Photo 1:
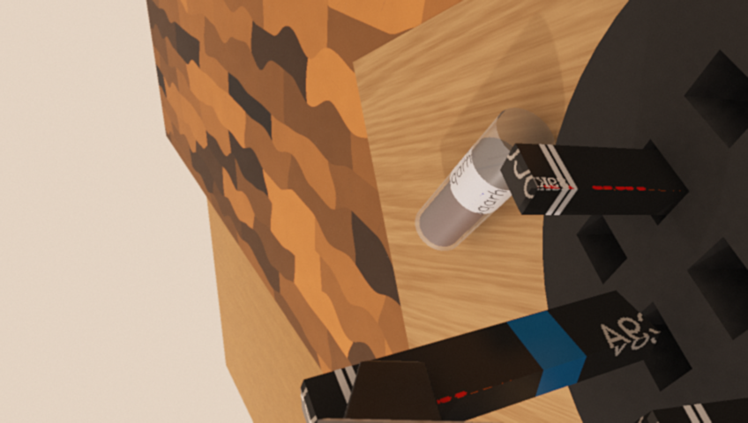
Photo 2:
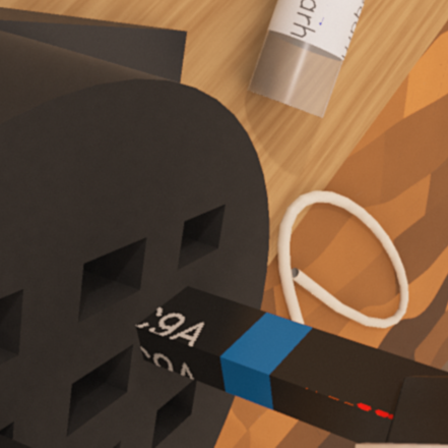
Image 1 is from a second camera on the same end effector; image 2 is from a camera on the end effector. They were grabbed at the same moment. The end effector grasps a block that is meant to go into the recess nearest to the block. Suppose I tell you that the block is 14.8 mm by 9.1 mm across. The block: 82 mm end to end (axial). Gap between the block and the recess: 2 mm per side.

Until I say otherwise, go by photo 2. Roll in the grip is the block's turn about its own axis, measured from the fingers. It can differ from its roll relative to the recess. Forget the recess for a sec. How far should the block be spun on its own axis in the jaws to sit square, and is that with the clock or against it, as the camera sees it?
3 degrees against the clock

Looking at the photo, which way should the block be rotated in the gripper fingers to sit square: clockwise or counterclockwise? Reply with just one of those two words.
counterclockwise

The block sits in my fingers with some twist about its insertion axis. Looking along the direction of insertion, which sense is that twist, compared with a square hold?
Clockwise

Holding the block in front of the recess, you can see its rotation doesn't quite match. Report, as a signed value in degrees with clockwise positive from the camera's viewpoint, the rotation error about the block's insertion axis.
-15 degrees

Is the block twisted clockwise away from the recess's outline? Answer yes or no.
No

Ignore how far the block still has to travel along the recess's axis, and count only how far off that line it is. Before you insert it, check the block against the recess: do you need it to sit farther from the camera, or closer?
Closer

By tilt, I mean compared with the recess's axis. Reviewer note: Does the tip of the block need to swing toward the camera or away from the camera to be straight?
The tip needs to swing 11° toward the camera.

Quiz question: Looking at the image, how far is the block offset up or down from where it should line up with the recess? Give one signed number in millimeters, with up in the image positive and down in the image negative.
-5 mm
